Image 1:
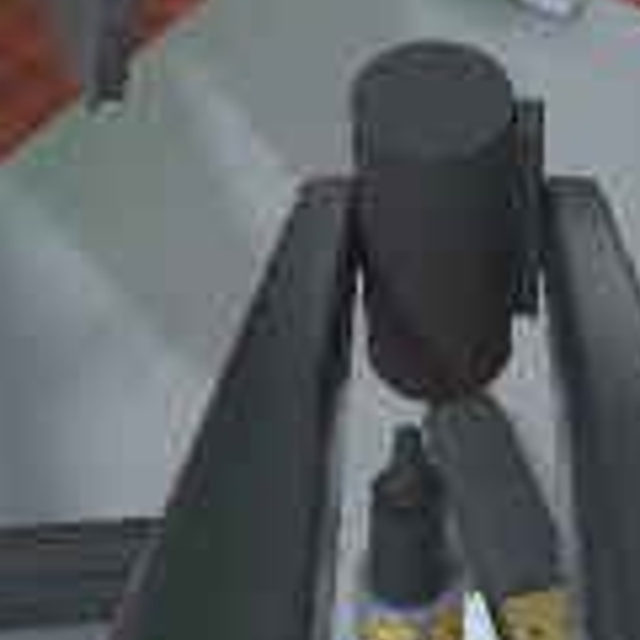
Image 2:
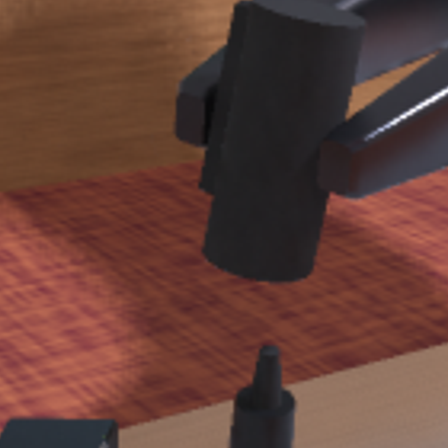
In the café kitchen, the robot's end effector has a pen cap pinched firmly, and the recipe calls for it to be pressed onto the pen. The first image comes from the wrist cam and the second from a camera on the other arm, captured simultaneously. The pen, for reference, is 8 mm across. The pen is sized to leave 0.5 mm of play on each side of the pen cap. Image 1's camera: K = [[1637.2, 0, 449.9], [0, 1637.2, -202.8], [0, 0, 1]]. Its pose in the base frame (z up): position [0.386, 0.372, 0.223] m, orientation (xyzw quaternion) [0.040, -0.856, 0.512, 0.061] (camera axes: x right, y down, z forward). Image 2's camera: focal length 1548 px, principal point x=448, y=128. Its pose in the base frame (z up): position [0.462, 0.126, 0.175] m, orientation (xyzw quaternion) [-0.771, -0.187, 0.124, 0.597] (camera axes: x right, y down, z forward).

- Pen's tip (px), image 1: x=407, y=432
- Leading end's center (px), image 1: x=439, y=342
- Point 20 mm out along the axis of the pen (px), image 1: x=405, y=253
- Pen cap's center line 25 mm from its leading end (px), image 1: x=433, y=140
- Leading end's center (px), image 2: x=257, y=262
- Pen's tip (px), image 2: x=270, y=350
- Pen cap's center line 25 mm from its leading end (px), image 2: x=301, y=52
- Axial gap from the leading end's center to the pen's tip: 0.0105 m
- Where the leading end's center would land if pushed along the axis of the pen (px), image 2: x=250, y=341
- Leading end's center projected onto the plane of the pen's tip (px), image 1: x=439, y=434
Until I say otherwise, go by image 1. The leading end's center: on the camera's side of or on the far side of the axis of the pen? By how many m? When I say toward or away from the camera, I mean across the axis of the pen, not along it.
Camera's side, 0.0003 m
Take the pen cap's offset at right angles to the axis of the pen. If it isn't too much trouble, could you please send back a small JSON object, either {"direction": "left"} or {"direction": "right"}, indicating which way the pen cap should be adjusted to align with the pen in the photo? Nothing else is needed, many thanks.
{"direction": "left"}
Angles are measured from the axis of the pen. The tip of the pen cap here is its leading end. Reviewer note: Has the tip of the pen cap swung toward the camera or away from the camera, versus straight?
The tip has swung 11° away from the camera.
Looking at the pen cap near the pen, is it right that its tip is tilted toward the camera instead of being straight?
No
